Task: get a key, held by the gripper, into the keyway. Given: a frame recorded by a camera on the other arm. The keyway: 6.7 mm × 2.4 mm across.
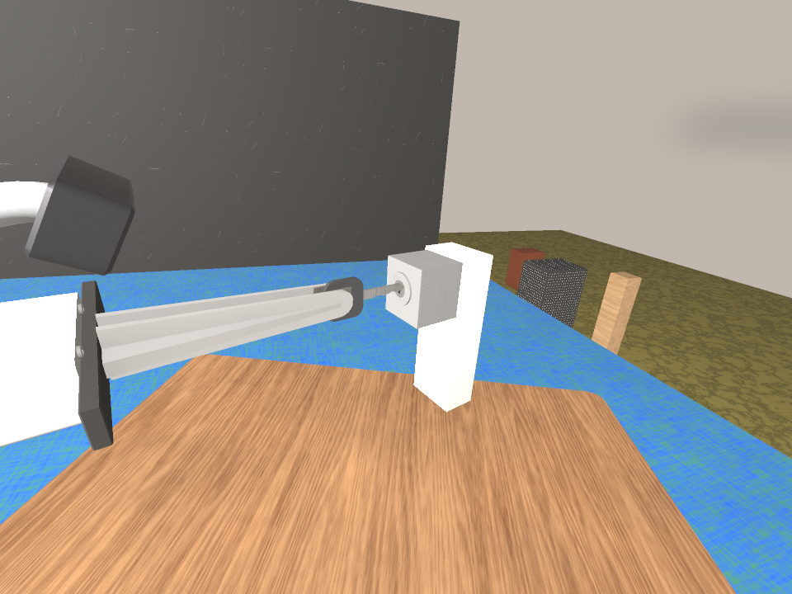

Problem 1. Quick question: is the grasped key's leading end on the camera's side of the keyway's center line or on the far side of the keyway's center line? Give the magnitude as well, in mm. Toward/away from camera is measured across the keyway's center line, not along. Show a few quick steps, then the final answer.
Tip at (403, 287), keyway at (399, 288)
Gap along the axis ≈ 0.1 mm
Pushed straight in, it lands at (403, 287)
Its miss has a component of 4.1 px towards the camera
Scale that way ≈ 0.84 px/mm
Offset = 4.1 / 0.84 = 4.9 mm
So: 4.9 mm to the camera's side
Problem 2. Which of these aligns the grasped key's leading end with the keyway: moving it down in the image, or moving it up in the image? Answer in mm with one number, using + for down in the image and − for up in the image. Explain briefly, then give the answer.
Tip at (403, 287), keyway at (399, 288)
Gap along the axis ≈ 0.1 mm
Pushed straight in, it lands at (403, 287)
Its miss has a component of 1.1 px up in the image
Scale that way ≈ 1.46 px/mm
Offset = 1.1 / 1.46 = 0.8 mm
So: 0.8
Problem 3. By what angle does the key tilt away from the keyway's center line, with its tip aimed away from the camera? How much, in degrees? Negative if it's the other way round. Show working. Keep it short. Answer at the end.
Tip at (403, 287)
30 mm back along its center line: (365, 294)
If it were straight, that would be at (365, 294)
The difference has a component of 0.0 px away from the camera
At about 0.77 px/mm, that's 0.0 / 0.77 = 0.0 mm
Its rear end leans asin(0.0 / 30) = 0° that way
So: 0
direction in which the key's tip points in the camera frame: [0.81, -0.18, 0.56]
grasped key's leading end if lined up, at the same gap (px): (399, 288)
